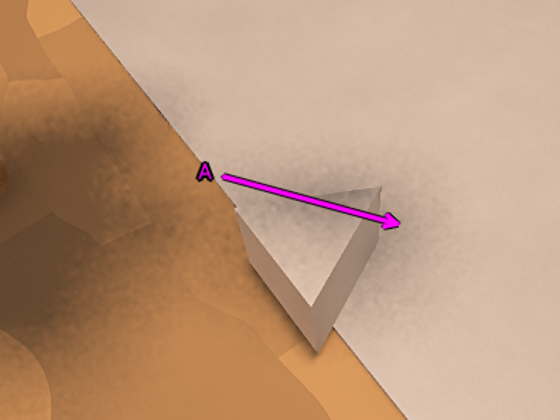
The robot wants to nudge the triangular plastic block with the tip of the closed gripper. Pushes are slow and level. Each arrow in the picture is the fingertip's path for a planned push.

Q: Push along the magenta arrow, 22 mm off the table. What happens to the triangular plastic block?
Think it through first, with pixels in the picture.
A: The push goes from (224, 176) to (396, 223).
In the picture, it goes mostly right.
The center of mass is at (312, 258). Projected to the push's height, it's at (311, 246).
The push's line passes above the center of mass.
Pushing right, above the center of mass, turns it clockwise.
Answer: It slides, and turns clockwise by about 25° (seen from above).
